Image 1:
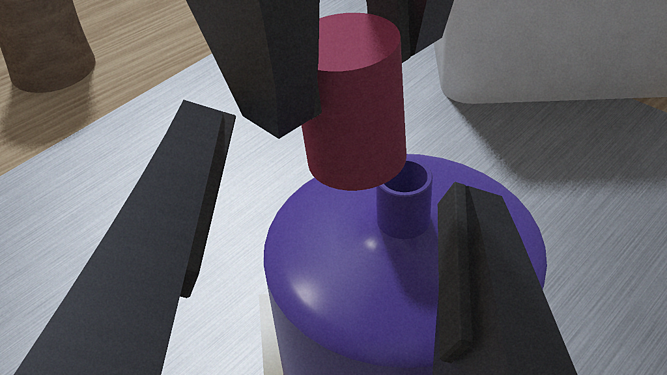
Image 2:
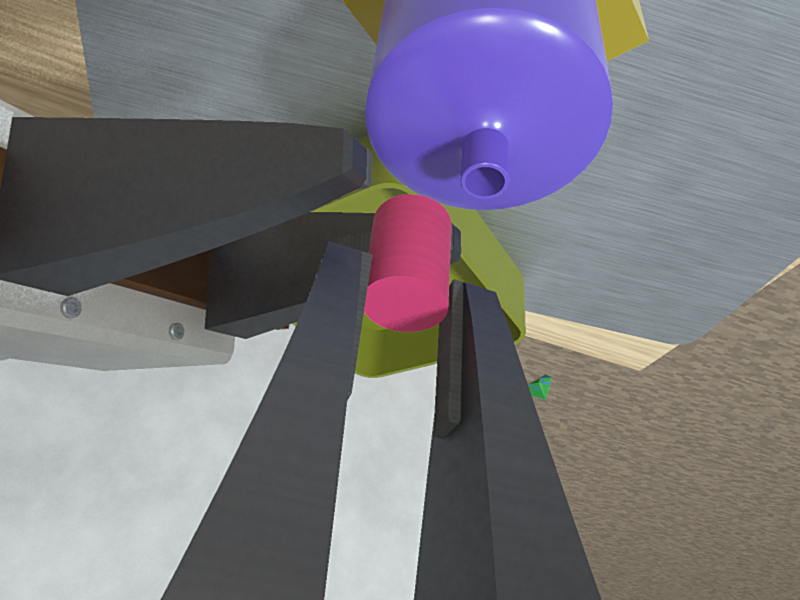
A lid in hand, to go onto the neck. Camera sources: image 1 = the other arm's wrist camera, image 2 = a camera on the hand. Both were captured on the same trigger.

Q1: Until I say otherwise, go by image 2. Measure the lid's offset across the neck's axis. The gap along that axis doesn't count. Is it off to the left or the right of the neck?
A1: left
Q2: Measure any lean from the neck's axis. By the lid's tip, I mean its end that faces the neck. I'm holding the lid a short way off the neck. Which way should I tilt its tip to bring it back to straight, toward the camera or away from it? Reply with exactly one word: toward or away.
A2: toward
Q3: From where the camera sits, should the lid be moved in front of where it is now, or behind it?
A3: behind
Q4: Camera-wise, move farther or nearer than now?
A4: Farther
